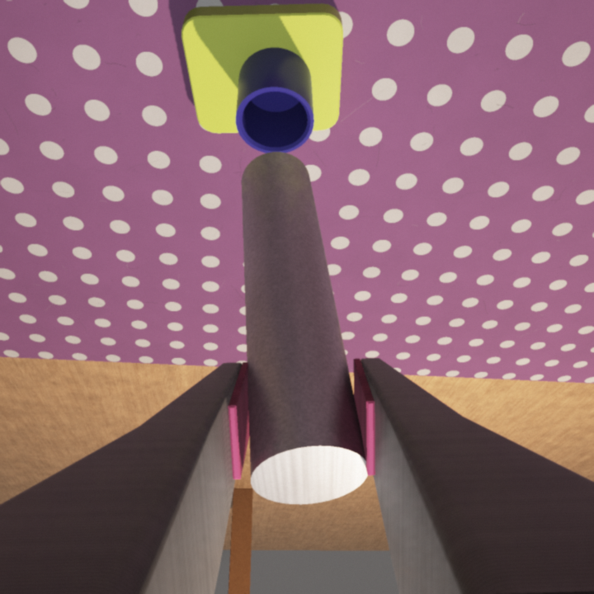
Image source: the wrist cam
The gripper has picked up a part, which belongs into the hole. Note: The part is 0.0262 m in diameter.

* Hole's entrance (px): (274, 122)
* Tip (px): (275, 182)
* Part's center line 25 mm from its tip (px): (280, 221)
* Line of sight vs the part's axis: 32°
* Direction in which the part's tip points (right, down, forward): [-0.09, -0.69, 0.71]
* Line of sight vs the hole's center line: 36°
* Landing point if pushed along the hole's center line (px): (276, 119)
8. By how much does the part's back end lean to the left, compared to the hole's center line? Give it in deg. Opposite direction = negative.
-4
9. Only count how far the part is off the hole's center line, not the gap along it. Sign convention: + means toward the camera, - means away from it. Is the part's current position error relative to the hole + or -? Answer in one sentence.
The error is +.
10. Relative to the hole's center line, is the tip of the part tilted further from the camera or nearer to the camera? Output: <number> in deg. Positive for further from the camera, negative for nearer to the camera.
10
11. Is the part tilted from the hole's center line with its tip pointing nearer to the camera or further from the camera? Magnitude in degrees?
10° further
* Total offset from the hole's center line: 1.6 mm
